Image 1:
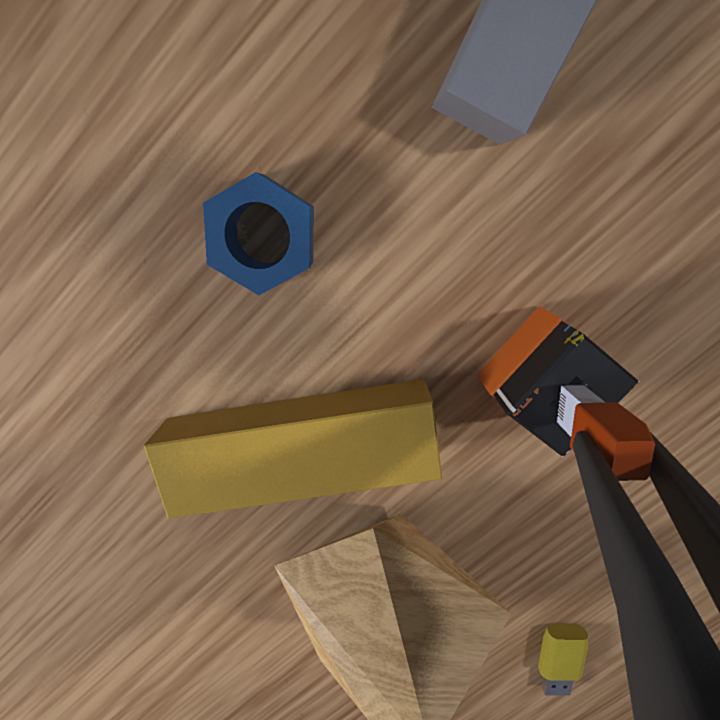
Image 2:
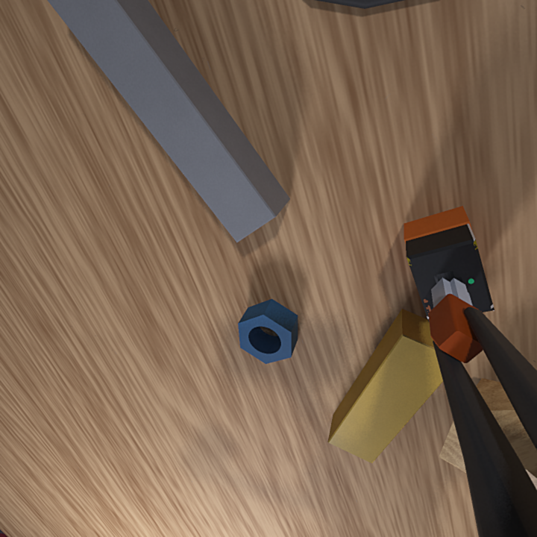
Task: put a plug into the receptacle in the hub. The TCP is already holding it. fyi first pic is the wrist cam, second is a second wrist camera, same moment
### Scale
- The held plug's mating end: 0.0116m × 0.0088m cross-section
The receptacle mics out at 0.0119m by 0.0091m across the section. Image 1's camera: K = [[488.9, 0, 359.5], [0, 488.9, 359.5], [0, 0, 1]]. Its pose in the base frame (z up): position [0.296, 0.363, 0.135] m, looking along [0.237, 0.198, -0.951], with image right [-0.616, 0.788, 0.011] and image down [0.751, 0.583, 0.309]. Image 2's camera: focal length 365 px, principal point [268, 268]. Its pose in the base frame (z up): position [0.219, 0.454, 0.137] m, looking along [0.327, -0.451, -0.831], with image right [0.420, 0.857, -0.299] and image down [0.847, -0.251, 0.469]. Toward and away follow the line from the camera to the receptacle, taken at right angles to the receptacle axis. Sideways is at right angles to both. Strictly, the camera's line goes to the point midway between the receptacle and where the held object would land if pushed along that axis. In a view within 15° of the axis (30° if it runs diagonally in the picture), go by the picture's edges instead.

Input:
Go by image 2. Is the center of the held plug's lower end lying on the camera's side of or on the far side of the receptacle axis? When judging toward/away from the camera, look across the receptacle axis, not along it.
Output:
far side

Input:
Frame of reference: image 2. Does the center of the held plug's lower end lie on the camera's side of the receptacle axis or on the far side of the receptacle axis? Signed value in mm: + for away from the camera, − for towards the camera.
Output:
1.4

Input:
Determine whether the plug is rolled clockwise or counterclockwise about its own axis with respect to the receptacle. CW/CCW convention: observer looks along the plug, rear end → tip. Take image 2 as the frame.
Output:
counterclockwise

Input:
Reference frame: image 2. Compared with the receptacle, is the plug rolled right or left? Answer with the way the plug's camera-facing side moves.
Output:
left

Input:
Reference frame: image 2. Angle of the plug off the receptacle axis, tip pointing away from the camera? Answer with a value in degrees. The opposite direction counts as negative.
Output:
0
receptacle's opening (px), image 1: [570, 397]
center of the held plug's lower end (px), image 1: [570, 403]
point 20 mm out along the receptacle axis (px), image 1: [602, 426]
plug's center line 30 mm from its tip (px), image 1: [623, 452]
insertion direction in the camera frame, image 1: [-0.01, -0.31, 0.95]
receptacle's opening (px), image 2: [447, 285]
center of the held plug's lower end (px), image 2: [449, 291]
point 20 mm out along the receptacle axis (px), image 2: [453, 315]
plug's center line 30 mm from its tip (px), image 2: [459, 339]
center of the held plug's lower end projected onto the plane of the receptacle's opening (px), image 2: [449, 288]
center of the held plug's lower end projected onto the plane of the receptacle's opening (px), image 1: [567, 401]

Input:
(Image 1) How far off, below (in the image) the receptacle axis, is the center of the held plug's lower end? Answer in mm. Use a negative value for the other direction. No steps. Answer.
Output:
1.4

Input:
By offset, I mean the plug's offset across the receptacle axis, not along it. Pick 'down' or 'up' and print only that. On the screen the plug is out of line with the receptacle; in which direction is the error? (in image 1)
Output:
down
